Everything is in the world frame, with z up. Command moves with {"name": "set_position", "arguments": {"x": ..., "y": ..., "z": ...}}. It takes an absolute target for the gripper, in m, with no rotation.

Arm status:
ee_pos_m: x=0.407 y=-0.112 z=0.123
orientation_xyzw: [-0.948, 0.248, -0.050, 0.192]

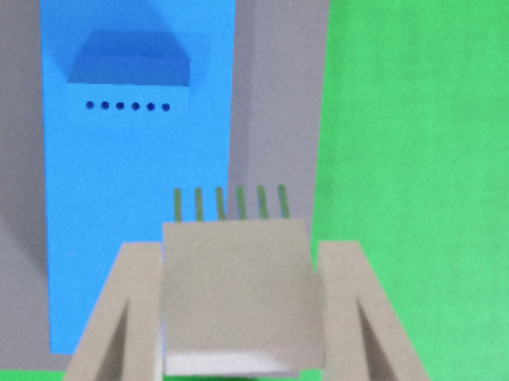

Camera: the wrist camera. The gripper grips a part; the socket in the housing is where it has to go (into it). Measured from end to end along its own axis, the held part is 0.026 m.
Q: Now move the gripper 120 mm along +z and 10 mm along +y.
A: {"name": "set_position", "arguments": {"x": 0.407, "y": -0.102, "z": 0.243}}
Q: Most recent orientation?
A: [-0.948, 0.248, -0.050, 0.192]
